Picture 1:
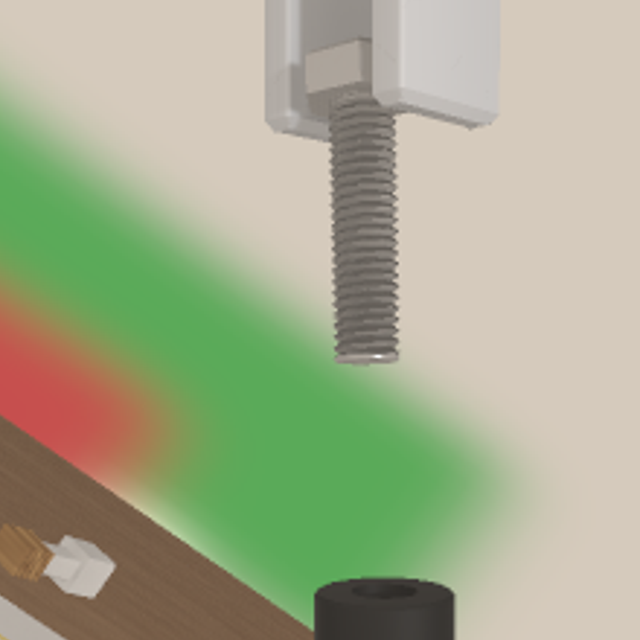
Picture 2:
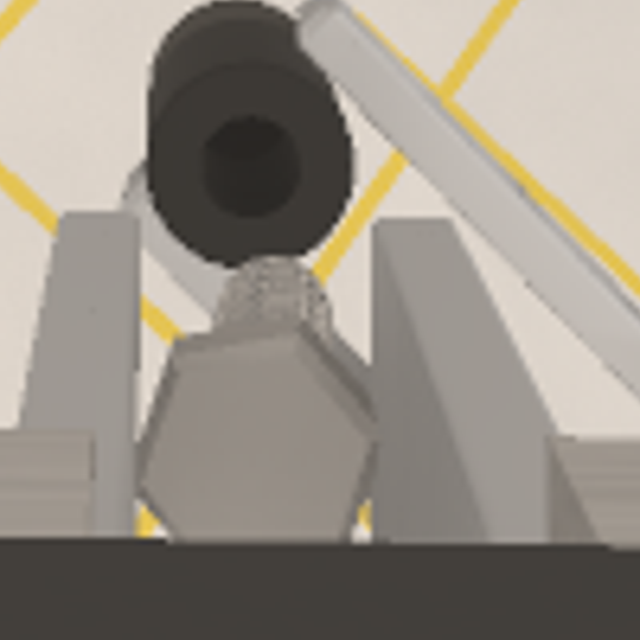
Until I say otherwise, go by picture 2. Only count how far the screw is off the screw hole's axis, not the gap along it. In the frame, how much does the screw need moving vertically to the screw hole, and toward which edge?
3.8 mm, toward the top edge

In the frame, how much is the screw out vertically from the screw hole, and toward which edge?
3.8 mm, toward the bottom edge

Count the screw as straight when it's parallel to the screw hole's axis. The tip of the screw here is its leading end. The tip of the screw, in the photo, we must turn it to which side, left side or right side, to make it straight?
left

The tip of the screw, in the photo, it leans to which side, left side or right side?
right

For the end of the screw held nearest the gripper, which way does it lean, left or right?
left

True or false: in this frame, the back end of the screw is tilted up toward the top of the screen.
True

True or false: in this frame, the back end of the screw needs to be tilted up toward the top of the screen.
False
